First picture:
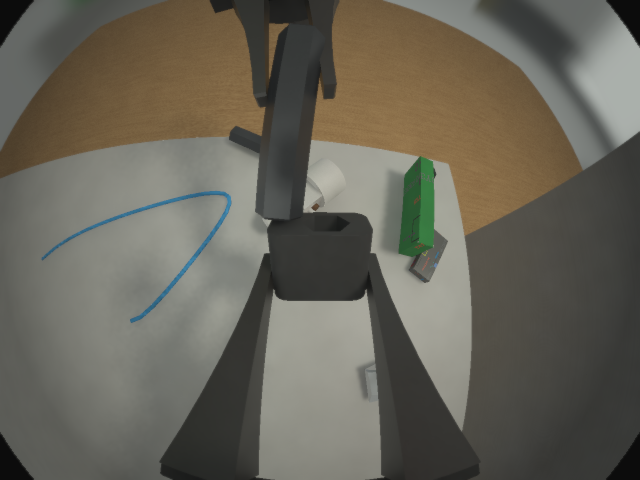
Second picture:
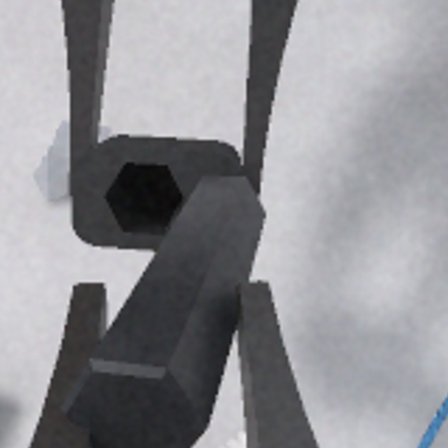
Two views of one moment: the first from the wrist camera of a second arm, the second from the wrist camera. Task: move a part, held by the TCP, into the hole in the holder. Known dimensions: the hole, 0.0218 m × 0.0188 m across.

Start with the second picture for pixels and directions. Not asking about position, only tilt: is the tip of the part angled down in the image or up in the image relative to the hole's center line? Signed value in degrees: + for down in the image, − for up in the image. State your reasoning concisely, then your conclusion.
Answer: Tip at [225, 209]
50 mm back along its center line: [185, 299]
If it were straight, that would be at [220, 264]
The difference has a component of 37.4 px down in the image
At about 5.16 px/mm, that's 37.4 / 5.16 = 7.2 mm
Its tail end leans asin(7.2 / 50) = 8° that way, so its tip points up in the image
So: -8

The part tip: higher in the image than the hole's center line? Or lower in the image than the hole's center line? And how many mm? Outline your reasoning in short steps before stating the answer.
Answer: Tip at [225, 209], hole at [144, 199]
Gap along the axis ≈ 3.0 mm
Pushed straight in, it lands at [225, 207]
Its miss has a component of 6.2 px down in the image
Scale that way ≈ 3.75 px/mm
Offset = 6.2 / 3.75 = 1.7 mm
So: 1.7 mm lower

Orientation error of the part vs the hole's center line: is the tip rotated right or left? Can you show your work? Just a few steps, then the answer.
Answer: Tip at [225, 209]
50 mm back along its center line: [185, 299]
If it were straight, that would be at [220, 264]
The difference has a component of 34.6 px left
At about 5.42 px/mm, that's 34.6 / 5.42 = 6.4 mm
Its tail end leans asin(6.4 / 50) = 7° that way, so its tip points right
So: Right

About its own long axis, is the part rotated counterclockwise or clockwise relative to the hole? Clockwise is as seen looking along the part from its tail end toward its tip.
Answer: Counterclockwise
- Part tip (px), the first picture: [278, 216]
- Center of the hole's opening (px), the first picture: [326, 222]
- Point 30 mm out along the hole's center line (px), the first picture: [326, 154]
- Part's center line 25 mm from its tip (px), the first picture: [283, 159]
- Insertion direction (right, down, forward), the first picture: [0.00, 0.90, 0.45]
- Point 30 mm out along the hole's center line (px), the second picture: [125, 224]
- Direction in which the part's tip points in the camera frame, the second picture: [0.23, -0.36, 0.91]
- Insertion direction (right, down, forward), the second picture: [0.10, -0.22, 0.97]
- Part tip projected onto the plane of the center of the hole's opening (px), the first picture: [278, 222]
